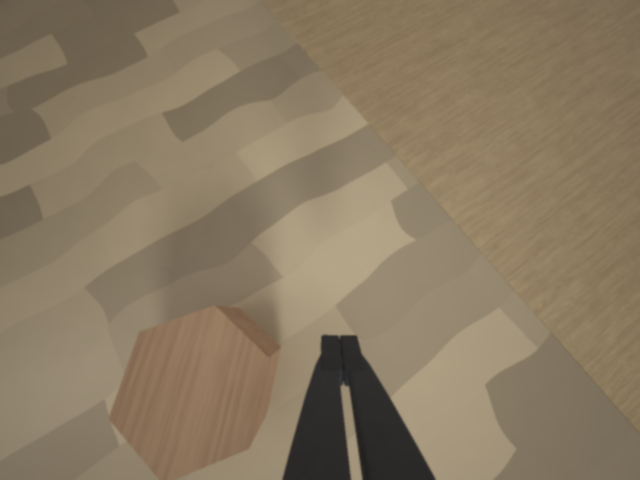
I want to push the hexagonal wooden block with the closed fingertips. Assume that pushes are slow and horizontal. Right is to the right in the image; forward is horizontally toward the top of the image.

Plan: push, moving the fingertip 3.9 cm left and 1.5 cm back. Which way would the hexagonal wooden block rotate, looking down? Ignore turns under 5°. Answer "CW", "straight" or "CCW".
straight
